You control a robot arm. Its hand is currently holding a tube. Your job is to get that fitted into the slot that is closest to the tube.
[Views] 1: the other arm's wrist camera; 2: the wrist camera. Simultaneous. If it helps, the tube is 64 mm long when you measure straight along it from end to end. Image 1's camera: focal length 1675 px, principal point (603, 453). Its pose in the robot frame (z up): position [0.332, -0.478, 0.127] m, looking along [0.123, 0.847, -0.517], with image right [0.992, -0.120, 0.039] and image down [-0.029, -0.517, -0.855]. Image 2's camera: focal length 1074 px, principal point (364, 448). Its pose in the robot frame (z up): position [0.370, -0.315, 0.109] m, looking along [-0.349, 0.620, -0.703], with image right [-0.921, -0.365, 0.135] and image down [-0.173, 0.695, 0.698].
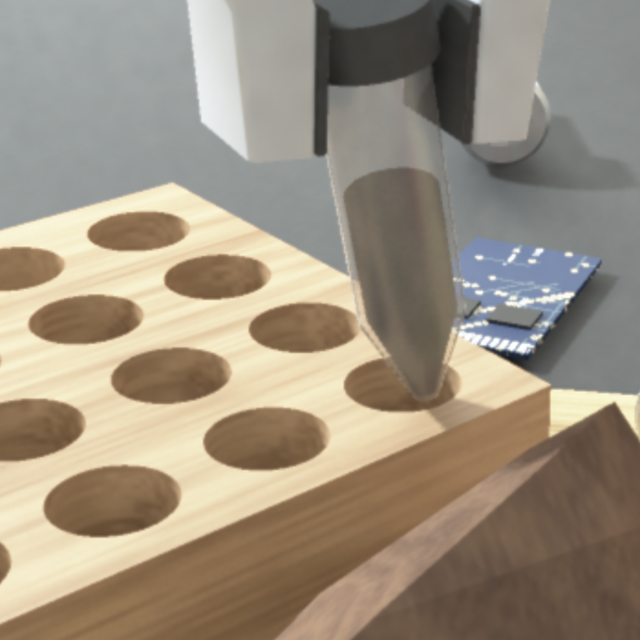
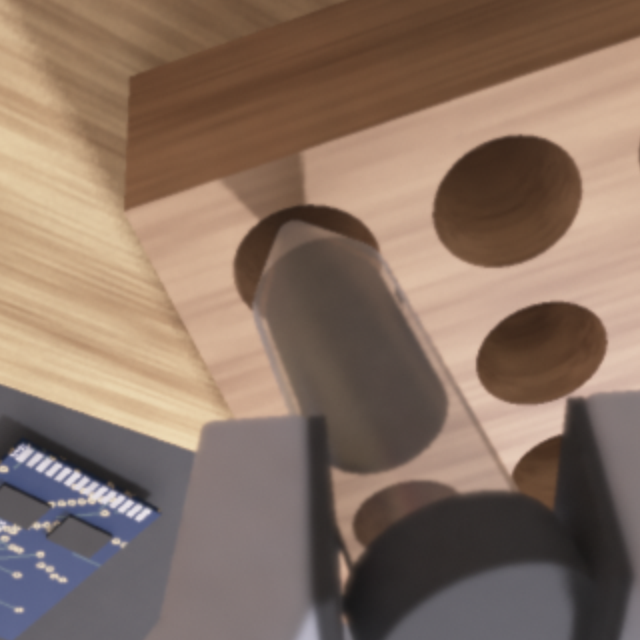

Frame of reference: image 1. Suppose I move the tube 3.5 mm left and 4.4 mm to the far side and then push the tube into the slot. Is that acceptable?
Not yet. Tilt the tube's tail end 7.0° right and 5.8° to the far side, pivoting on its leading end. Then make that move, and slide it straight in.
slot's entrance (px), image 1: (403, 383)
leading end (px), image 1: (425, 393)
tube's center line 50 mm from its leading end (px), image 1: (375, 97)
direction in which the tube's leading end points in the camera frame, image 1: [0.07, 0.79, 0.61]
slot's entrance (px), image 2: (308, 269)
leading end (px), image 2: (293, 235)
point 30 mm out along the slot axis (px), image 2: (336, 437)
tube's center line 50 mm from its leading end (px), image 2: (430, 525)
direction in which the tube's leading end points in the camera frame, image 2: [-0.28, -0.64, 0.71]
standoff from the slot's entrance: 0.5 mm
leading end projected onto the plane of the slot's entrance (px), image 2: (293, 233)
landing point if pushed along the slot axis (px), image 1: (425, 396)
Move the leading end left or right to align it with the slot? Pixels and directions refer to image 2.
right
